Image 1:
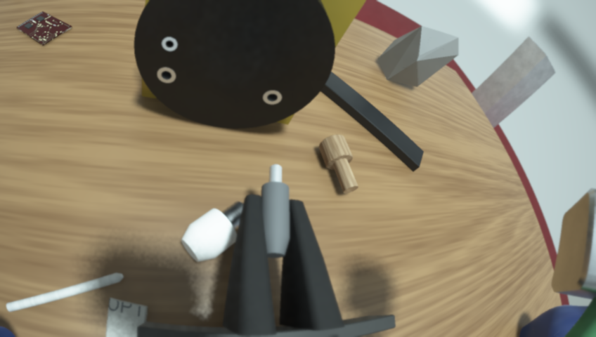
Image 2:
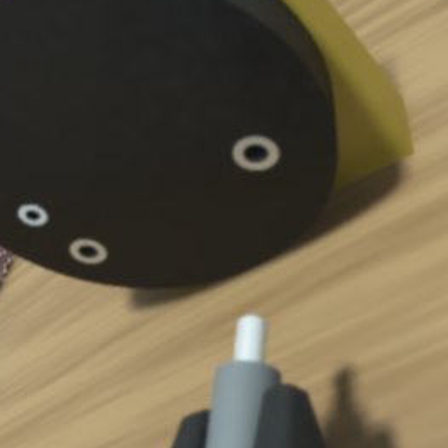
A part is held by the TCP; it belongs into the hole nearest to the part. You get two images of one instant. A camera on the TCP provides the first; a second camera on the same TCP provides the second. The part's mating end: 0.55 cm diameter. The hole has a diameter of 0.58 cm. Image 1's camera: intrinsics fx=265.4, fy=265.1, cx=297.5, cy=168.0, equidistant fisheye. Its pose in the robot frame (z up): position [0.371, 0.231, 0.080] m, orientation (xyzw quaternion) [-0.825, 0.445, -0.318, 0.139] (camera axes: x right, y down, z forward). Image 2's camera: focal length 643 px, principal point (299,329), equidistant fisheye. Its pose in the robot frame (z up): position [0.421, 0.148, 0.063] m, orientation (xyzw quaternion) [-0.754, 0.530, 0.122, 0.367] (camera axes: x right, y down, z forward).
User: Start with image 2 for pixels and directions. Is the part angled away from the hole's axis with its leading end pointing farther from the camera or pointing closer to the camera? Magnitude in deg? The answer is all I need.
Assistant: 2° closer
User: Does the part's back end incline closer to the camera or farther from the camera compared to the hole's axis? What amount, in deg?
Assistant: 2° farther
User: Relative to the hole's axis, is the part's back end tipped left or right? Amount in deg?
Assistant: 3° left
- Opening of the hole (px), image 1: (272,97)
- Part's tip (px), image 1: (275,166)
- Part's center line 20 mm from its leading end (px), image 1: (274,208)
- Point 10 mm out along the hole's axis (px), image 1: (272,110)
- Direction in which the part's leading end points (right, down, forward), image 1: [-0.03, -0.83, 0.56]
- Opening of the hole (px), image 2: (255,153)
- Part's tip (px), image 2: (253,320)
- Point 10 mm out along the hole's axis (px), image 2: (254,185)
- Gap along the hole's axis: 0.0441 m
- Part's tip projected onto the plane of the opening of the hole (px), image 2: (259,152)
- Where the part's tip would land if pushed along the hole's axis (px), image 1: (273,98)
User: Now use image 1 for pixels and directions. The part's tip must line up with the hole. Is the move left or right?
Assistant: Left
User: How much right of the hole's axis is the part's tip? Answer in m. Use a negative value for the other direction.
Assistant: +0.0007
